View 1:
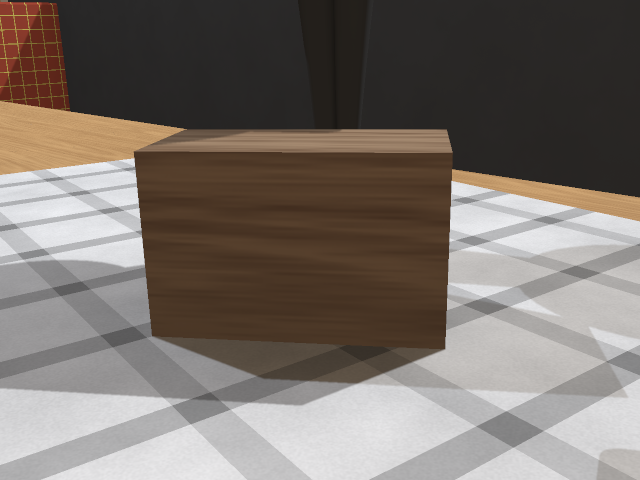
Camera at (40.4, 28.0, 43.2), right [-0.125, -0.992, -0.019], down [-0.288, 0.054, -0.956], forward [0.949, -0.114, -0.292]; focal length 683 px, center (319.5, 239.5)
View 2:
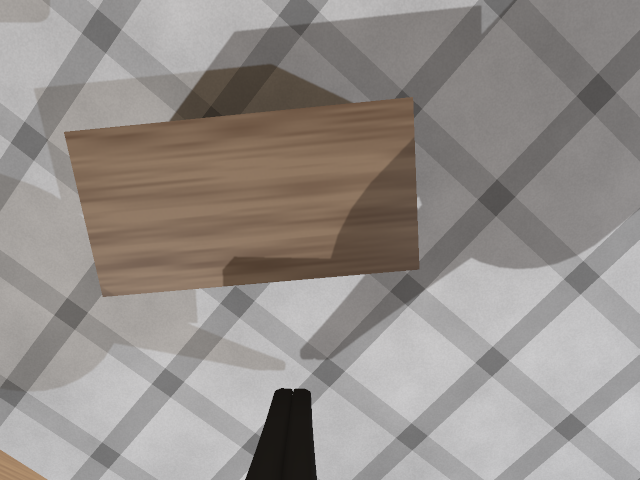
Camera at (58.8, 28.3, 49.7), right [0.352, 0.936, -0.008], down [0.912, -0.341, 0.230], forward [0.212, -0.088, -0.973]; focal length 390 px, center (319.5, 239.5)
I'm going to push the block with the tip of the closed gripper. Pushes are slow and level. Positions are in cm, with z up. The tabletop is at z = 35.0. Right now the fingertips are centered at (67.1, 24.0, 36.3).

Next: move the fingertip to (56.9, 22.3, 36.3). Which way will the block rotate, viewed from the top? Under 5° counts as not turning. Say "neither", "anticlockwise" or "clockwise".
clockwise
